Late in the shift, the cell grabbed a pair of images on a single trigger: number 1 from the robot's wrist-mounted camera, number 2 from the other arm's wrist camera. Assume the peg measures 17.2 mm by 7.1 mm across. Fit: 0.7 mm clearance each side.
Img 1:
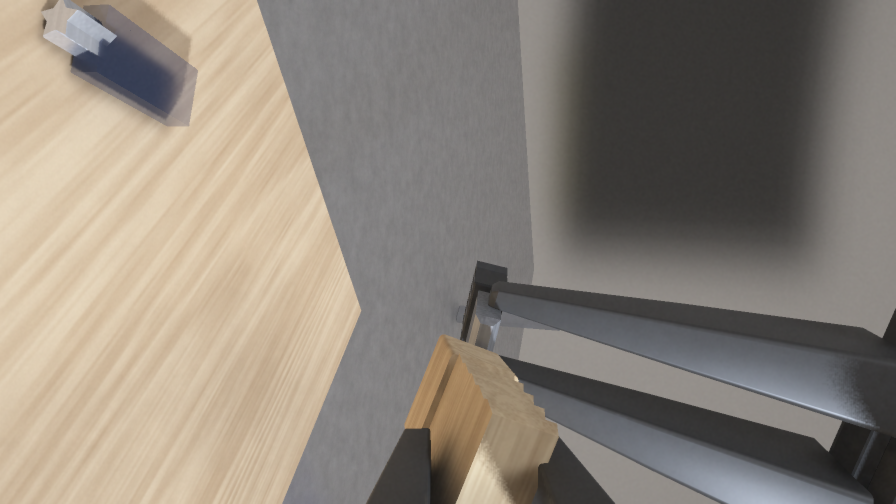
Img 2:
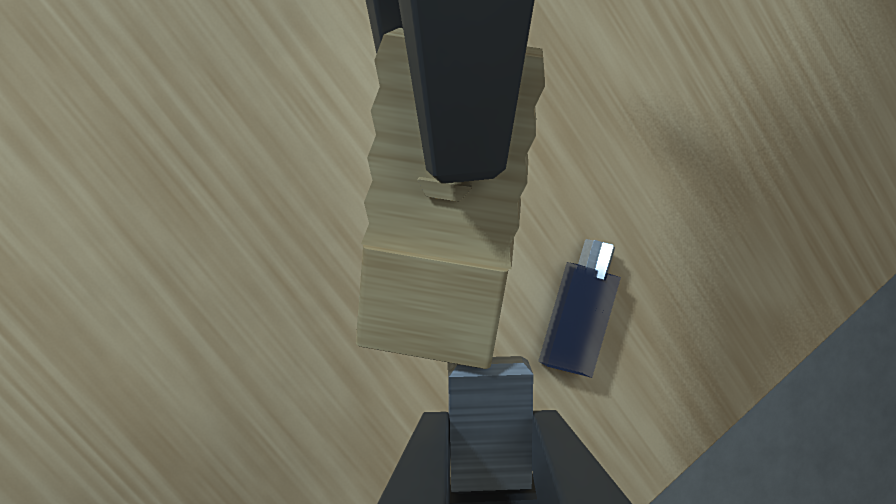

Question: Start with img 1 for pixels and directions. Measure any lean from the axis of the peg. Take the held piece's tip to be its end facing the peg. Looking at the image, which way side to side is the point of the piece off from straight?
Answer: Left
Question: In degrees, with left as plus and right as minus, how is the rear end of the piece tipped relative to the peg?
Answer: -11°
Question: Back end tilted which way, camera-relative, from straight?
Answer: Toward the camera.
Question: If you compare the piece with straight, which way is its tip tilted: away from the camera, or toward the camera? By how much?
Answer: Away from the camera, 7 degrees
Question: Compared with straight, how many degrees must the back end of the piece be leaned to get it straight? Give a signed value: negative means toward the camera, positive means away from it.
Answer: +7°
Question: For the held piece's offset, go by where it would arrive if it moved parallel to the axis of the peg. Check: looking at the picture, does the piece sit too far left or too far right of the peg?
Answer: Too far left
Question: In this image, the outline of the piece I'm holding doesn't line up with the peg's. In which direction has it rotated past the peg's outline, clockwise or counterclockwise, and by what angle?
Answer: Clockwise, 9°.
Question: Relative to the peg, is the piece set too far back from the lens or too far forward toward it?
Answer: Too far back from the lens, 11.9 mm.
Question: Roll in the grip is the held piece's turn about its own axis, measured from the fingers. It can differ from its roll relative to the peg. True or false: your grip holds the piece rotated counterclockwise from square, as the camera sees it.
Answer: False
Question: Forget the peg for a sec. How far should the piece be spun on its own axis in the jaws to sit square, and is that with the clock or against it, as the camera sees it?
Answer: 23 degrees against the clock
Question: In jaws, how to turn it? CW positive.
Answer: -23°
